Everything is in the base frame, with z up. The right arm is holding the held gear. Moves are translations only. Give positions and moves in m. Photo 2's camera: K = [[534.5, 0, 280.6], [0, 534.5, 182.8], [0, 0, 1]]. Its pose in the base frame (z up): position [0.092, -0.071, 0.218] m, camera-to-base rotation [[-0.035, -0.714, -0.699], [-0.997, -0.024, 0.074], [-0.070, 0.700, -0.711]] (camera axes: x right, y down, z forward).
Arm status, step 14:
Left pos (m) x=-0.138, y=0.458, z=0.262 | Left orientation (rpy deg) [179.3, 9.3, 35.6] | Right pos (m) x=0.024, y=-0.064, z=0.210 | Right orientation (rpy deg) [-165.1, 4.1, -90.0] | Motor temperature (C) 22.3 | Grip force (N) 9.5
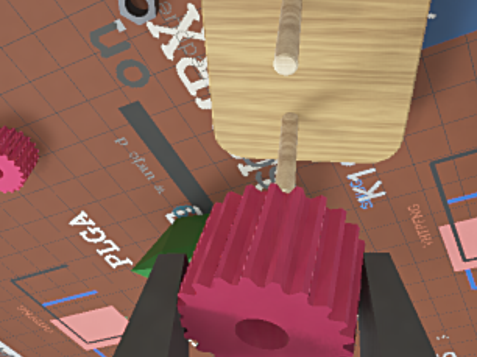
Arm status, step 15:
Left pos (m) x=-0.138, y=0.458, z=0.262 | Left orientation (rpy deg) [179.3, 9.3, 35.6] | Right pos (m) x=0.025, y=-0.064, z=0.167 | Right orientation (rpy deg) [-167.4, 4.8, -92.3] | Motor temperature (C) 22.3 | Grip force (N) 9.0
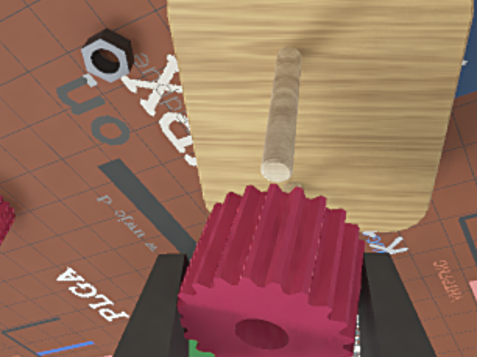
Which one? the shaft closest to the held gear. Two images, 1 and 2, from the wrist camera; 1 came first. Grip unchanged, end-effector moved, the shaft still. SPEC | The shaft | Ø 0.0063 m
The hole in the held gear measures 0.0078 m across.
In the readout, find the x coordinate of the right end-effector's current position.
0.025

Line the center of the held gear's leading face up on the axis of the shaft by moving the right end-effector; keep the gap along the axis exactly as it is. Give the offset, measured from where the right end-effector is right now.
x=-0.005, y=0.003, z=0.000
